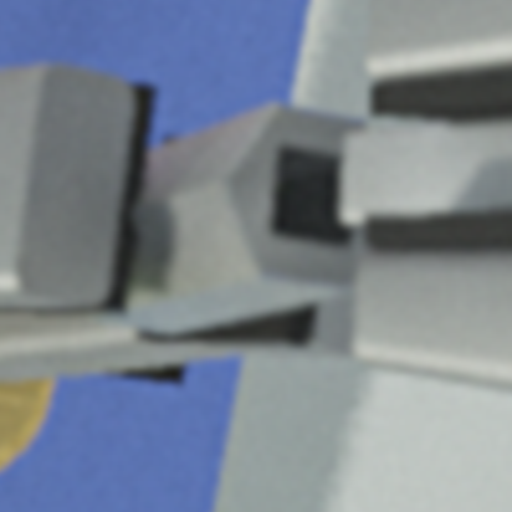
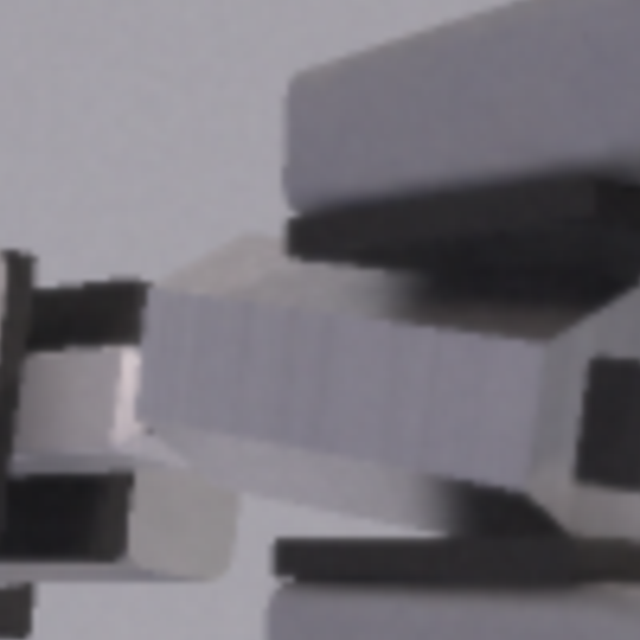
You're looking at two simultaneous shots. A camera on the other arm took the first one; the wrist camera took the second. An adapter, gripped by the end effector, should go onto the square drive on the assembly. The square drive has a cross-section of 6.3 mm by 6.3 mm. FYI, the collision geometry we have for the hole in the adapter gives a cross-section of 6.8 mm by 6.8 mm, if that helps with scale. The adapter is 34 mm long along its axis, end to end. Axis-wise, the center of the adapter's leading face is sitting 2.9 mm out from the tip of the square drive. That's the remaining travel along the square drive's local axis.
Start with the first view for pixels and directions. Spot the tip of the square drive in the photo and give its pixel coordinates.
(371, 180)
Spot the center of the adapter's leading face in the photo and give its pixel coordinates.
(315, 197)
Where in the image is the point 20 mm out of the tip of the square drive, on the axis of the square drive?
(226, 189)
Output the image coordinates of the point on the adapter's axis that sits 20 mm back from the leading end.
(203, 230)
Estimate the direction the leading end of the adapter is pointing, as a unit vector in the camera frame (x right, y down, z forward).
[0.43, -0.05, -0.90]
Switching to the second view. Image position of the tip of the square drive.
(175, 406)
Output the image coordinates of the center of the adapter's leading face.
(226, 360)
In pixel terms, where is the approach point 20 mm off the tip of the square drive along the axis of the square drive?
(373, 393)
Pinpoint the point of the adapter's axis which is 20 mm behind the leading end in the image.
(450, 397)
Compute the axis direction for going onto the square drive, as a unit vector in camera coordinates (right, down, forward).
[-0.57, -0.06, 0.82]
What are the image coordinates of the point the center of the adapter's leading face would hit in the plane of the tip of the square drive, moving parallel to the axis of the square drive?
(199, 362)
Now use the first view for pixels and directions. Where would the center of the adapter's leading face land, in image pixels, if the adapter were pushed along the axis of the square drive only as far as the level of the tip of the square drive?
(337, 195)
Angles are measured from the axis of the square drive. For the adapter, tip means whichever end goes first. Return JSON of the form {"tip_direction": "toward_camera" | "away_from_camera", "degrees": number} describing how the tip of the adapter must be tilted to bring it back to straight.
{"tip_direction": "away_from_camera", "degrees": 7}
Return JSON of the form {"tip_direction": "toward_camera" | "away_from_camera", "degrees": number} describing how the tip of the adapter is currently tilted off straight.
{"tip_direction": "toward_camera", "degrees": 7}
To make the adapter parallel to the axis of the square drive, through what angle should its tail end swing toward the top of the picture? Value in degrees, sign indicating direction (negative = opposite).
6
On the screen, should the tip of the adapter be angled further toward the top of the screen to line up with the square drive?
No
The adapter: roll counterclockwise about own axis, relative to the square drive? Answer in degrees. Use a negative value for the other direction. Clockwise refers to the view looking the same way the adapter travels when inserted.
6
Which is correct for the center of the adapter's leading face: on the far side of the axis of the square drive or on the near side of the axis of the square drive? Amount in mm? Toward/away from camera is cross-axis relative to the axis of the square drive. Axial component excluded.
Near side, 2.9 mm
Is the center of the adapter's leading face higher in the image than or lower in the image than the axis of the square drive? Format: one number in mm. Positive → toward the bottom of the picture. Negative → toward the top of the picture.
0.9
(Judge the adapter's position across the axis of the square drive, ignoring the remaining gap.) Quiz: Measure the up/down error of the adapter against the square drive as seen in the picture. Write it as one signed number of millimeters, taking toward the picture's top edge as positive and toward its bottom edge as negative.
-0.9 mm
